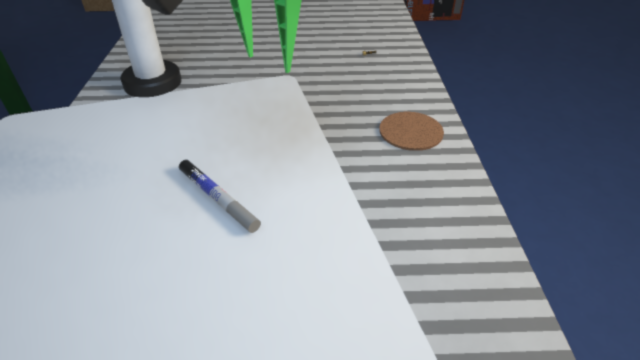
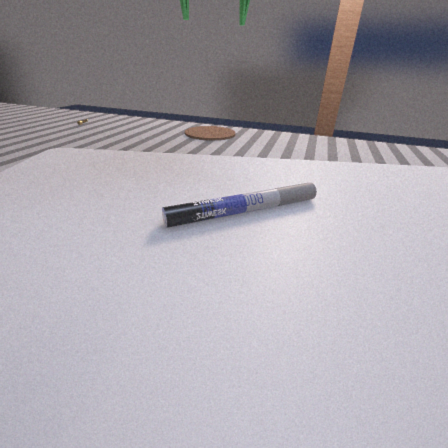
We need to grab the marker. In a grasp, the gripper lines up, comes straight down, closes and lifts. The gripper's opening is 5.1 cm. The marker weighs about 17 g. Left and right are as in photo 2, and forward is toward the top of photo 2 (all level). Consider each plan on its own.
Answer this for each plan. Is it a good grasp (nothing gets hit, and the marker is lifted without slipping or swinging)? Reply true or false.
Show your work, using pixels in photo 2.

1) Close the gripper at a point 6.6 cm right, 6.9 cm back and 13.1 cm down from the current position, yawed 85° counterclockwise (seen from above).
Open fingertips: [269, 188] and [303, 212]
Their height above the table: 0.7 cm
Way in: clear.
The fingers overlap it by 0.9 cm from their tips.
Width at the pads: 1.5 cm
Once gripped, the pads press on it head-on.
Weight: about 17 g
Center of mass: [245, 202], 3.7 cm horizontally from the middle of where it's gripped
The pads can hold that.
Answer: true

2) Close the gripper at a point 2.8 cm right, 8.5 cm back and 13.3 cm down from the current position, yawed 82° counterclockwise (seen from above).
Open fingertips: [232, 195] and [258, 223]
Their height above the table: 0.6 cm
Way in: clear.
The fingers overlap it by 1.0 cm from their tips.
Width at the pads: 1.5 cm
Once gripped, the pads press on it head-on.
Weight: about 17 g
Center of mass: [245, 202], 0.4 cm horizontally from the middle of where it's gripped
The pads can hold that.
Answer: true
